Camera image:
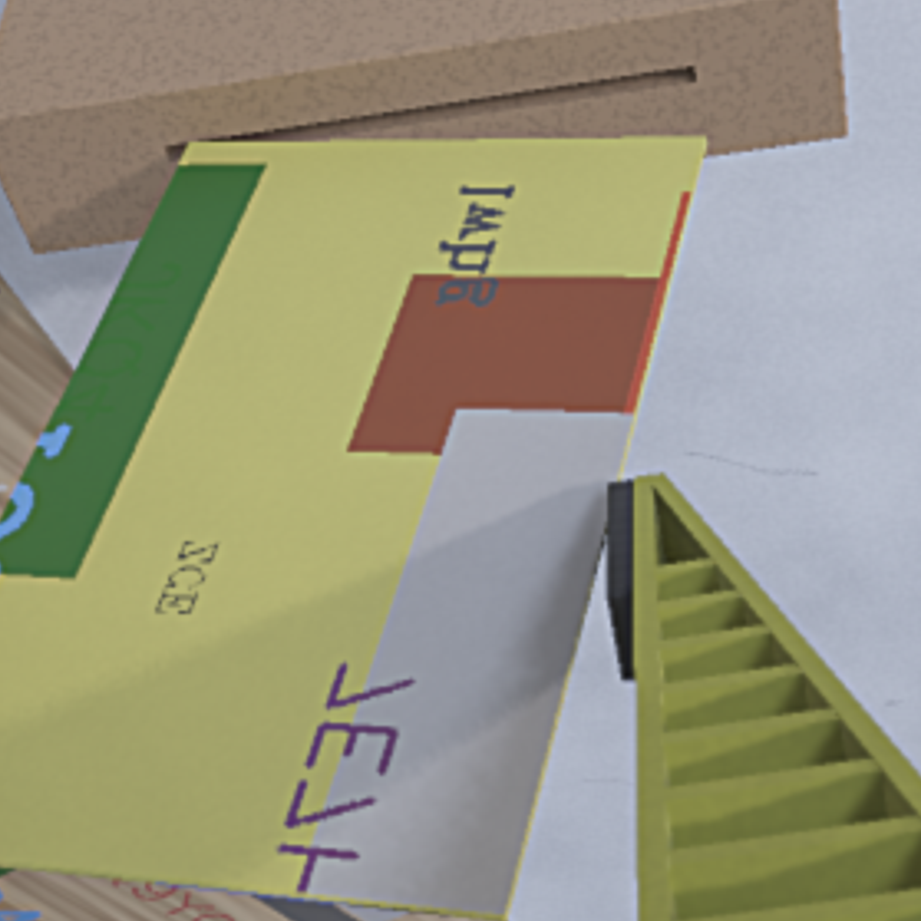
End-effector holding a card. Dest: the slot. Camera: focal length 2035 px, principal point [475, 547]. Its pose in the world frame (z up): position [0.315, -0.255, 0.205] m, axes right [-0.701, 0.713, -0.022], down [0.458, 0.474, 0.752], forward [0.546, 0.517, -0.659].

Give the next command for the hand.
Swing the card's back end 12 degrees right and 3 degrees towards the camera, pivoting on its tip. Shift the card 2 mm left and 1 mm away from the camera. Then slide it straight in.

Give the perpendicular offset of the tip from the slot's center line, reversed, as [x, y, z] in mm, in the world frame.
[1.9, -0.4, 0.0]

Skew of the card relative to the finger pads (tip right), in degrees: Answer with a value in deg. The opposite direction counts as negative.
+16

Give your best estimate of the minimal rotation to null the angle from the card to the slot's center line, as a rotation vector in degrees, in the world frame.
[-7, -10, 0]

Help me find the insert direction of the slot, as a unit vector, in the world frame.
[0.00, 0.00, -1.00]

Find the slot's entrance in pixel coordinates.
[425, 114]

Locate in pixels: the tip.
[438, 142]

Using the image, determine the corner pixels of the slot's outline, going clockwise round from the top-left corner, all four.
[166, 145], [690, 66], [693, 82], [172, 161]

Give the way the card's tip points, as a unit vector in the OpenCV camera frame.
[0.23, -0.75, 0.61]

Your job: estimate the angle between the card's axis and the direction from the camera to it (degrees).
42

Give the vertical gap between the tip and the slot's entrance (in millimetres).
6

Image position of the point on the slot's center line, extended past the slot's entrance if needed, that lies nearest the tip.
[423, 150]

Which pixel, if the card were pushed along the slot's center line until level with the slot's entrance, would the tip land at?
[440, 106]

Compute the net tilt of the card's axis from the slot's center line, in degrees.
12
